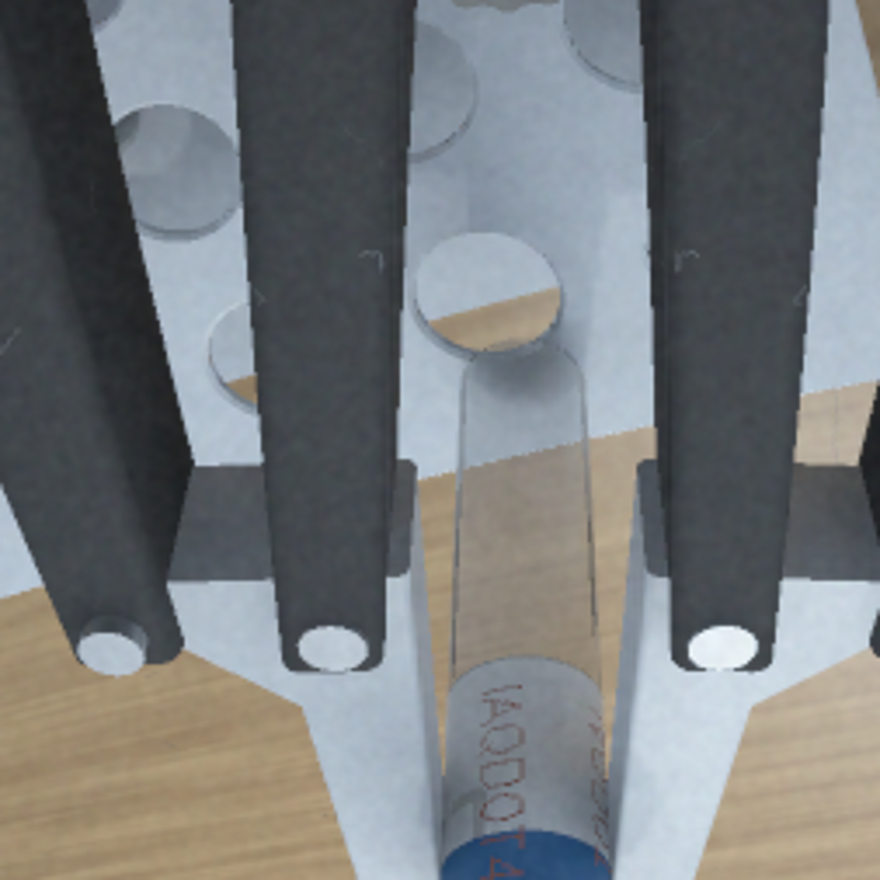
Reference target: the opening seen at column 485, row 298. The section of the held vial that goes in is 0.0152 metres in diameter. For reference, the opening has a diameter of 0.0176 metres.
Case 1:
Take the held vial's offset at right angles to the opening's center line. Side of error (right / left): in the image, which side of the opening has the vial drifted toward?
Right

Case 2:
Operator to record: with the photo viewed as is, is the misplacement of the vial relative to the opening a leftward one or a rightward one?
Rightward

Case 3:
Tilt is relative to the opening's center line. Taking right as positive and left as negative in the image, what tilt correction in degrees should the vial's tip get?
6°

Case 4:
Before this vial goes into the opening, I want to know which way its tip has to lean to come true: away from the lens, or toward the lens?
Away from the lens

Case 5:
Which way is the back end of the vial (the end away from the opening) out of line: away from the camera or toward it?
Away from the camera

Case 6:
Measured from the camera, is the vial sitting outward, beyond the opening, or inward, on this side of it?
Outward

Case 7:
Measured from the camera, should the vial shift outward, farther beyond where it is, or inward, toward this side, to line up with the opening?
Inward
